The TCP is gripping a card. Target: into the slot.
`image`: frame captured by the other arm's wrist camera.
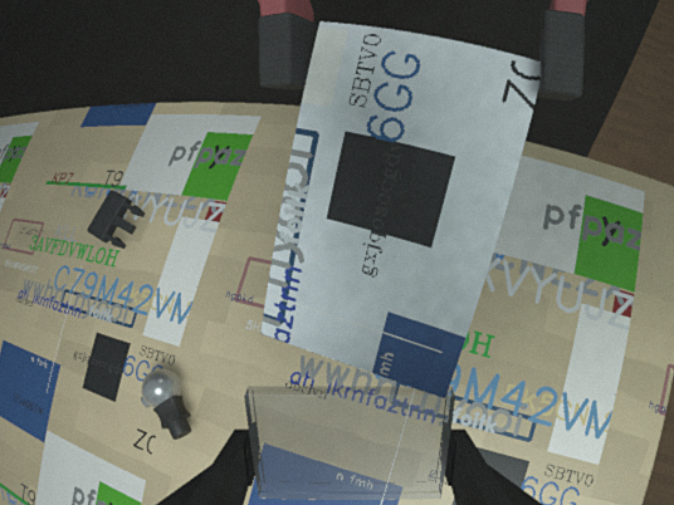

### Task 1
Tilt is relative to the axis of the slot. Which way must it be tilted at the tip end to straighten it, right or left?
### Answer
right

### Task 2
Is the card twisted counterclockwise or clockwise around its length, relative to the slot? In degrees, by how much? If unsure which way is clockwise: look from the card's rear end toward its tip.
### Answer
19° clockwise

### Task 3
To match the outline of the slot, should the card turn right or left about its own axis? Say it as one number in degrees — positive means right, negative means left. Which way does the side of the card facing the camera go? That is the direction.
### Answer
19

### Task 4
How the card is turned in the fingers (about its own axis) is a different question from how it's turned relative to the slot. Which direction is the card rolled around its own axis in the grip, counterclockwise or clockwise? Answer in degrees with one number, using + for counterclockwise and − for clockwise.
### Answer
0

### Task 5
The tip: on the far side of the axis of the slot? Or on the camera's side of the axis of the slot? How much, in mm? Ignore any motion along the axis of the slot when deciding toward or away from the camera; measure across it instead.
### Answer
0.3 mm to the camera's side

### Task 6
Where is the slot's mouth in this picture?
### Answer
(349, 390)

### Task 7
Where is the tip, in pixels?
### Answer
(349, 364)

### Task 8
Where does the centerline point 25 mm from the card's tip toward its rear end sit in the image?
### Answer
(370, 276)

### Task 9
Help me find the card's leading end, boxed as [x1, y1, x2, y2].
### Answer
[264, 334, 440, 397]

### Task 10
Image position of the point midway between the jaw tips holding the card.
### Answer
(418, 84)

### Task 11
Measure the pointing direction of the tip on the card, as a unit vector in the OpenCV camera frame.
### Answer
[-0.21, 0.87, 0.44]

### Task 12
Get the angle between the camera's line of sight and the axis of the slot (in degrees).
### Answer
60

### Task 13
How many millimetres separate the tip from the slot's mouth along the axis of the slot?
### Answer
8.1 mm

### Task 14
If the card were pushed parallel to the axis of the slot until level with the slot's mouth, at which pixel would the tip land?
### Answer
(349, 390)

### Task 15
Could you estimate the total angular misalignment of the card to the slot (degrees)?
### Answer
12
